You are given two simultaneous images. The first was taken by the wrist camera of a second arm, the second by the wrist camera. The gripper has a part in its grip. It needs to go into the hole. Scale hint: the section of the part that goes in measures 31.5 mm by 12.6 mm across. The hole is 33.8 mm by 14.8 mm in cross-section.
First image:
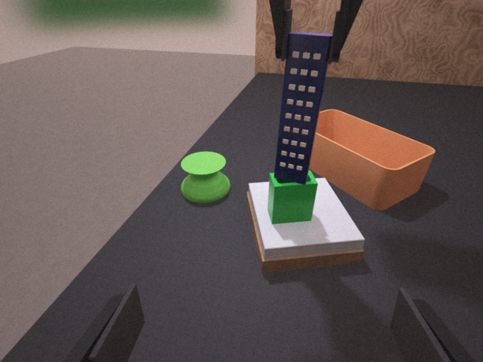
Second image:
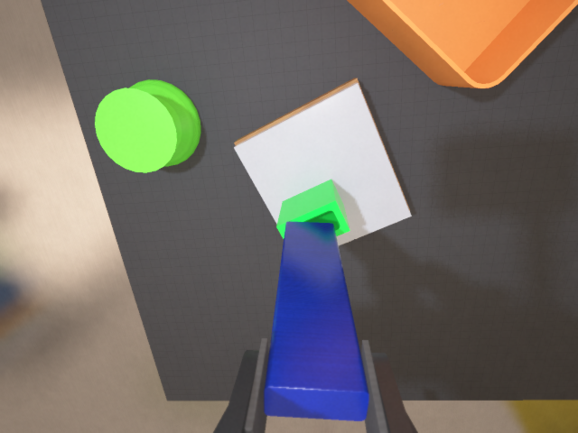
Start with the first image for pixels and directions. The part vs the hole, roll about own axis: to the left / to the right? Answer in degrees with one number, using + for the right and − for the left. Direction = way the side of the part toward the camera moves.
-29

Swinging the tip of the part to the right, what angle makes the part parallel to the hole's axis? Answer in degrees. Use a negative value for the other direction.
1
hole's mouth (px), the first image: (293, 178)
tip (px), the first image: (290, 178)
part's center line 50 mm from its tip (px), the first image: (297, 130)
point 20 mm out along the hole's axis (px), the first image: (295, 160)
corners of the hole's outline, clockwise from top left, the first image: (274, 175), (307, 173), (312, 181), (278, 183)
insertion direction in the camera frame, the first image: [0.00, 0.82, 0.57]
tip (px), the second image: (309, 230)
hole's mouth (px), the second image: (313, 228)
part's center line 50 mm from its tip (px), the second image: (310, 271)
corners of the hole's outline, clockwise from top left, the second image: (285, 229), (332, 208), (341, 228), (295, 247)
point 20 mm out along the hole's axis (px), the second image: (313, 242)
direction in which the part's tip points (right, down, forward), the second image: [0.04, -0.38, 0.93]
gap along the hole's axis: 0.5 mm
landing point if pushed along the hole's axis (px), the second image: (309, 230)
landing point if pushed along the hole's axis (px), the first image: (290, 178)
